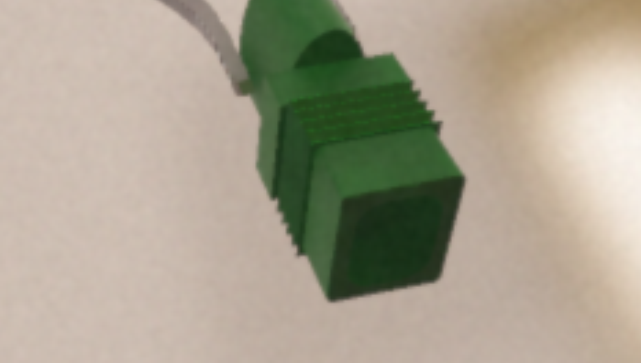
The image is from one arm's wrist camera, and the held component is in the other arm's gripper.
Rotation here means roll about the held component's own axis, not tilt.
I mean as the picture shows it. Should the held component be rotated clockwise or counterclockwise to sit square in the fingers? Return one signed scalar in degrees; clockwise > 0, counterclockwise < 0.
-16
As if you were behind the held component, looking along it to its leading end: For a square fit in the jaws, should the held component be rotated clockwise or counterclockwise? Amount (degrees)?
clockwise, 16°
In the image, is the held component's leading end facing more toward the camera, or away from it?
toward
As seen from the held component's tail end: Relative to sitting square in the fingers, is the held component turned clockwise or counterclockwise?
counterclockwise
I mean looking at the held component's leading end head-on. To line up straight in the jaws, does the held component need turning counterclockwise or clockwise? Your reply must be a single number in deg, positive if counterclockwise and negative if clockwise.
16
